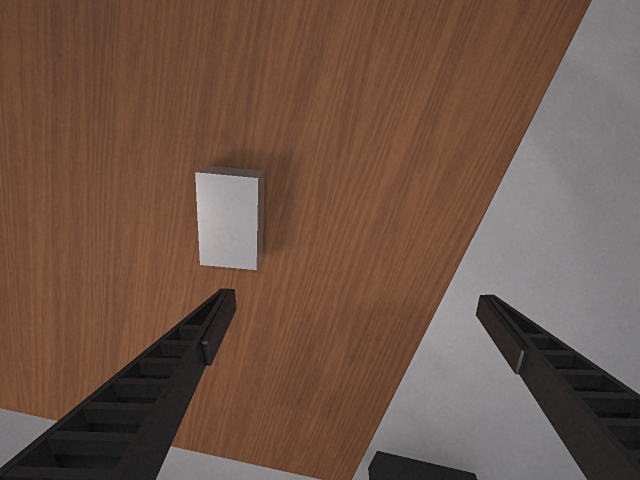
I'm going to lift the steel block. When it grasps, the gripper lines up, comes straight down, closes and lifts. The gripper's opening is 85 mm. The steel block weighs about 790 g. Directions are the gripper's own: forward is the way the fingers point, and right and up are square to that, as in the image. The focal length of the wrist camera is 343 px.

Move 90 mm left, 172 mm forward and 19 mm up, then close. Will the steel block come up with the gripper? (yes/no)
no
